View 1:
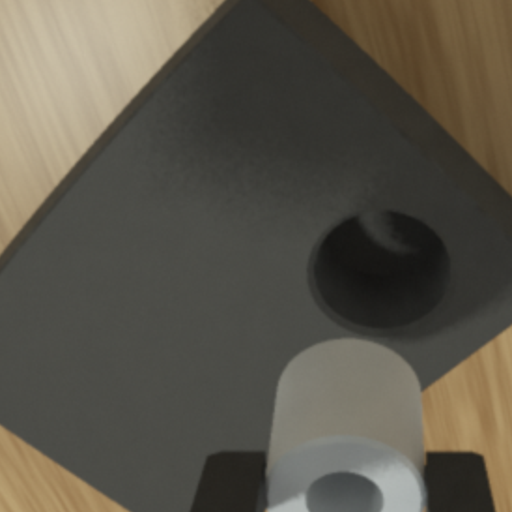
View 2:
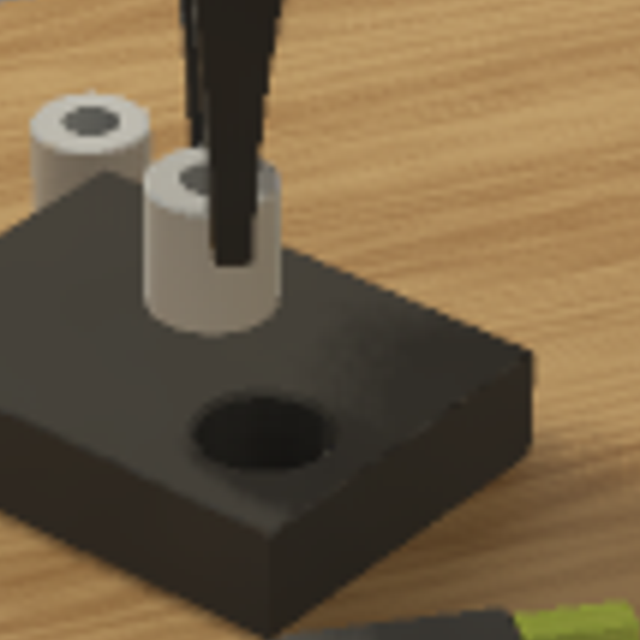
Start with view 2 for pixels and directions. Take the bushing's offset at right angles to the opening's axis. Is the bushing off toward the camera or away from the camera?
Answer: away from the camera
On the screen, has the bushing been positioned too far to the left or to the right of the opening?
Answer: It has been positioned too far to the left.
